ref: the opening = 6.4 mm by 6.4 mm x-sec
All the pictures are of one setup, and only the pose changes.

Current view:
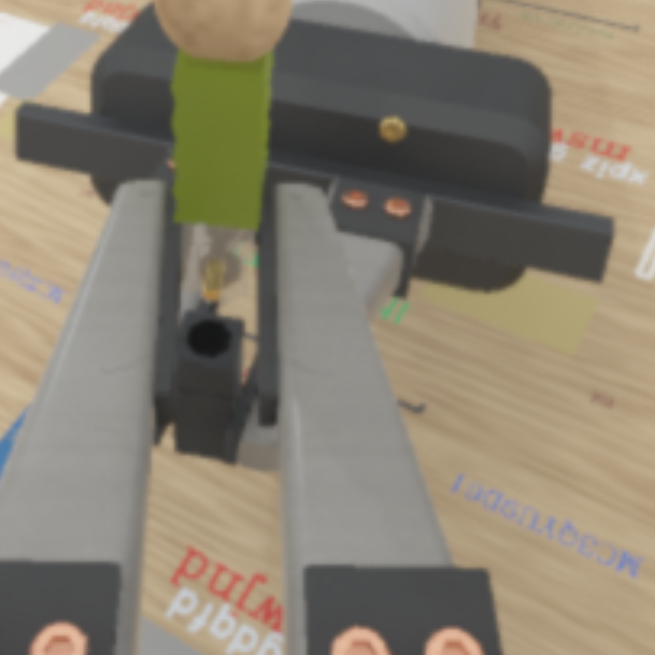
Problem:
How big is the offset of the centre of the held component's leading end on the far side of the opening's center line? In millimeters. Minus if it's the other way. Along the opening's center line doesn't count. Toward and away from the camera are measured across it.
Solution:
+2.0
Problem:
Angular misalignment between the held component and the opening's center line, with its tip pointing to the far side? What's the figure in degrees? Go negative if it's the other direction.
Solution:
0
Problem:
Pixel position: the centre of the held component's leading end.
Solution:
[219, 287]

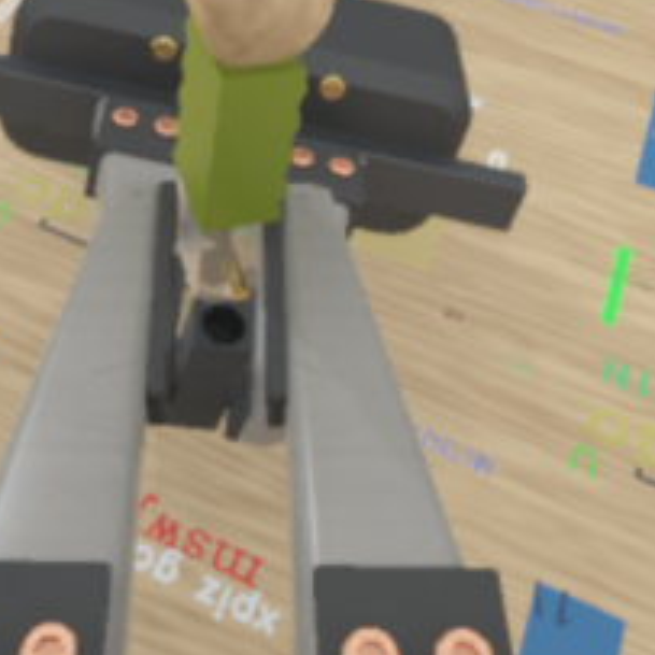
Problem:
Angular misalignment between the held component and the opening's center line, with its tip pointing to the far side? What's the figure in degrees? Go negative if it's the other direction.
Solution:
-3
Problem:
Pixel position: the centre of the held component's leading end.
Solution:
[210, 286]

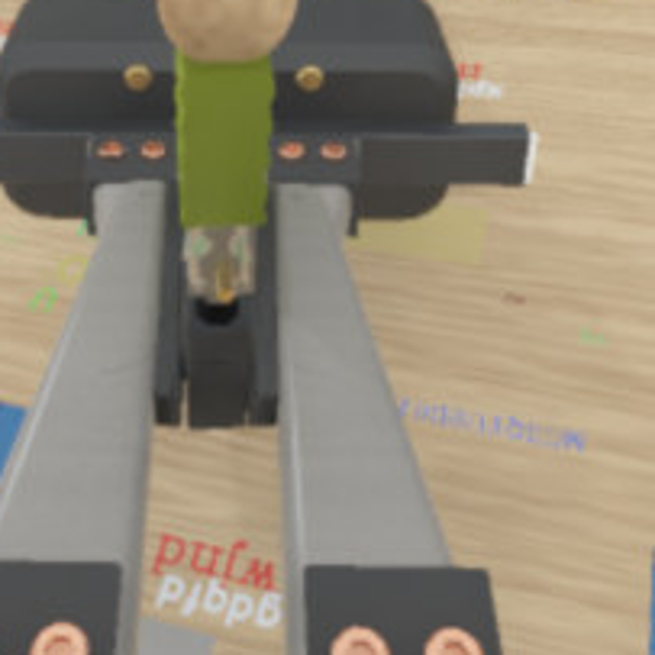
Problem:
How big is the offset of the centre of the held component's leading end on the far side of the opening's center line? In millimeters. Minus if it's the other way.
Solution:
-0.1
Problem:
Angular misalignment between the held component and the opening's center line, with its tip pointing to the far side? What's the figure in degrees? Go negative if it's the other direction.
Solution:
0
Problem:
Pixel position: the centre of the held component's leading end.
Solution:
[218, 287]

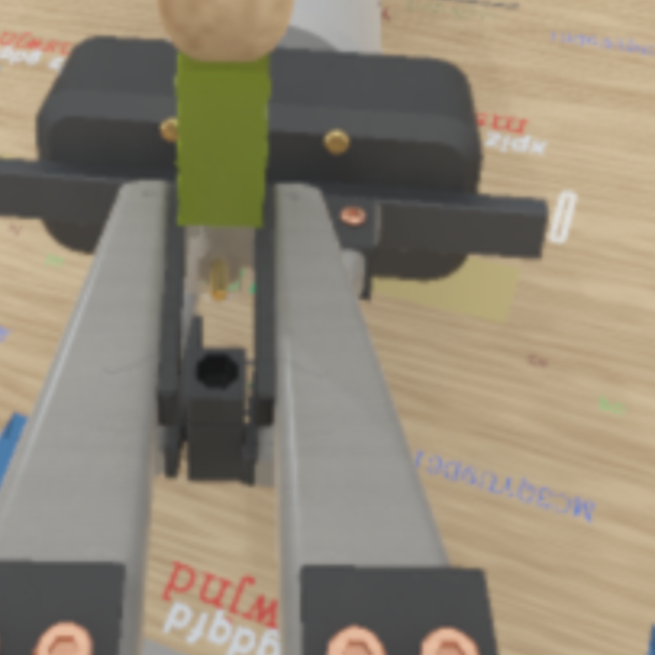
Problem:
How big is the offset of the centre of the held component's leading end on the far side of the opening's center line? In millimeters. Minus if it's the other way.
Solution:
0.0
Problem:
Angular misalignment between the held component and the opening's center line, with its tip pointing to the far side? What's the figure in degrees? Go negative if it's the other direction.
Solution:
0
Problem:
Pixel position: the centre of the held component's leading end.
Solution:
[218, 287]
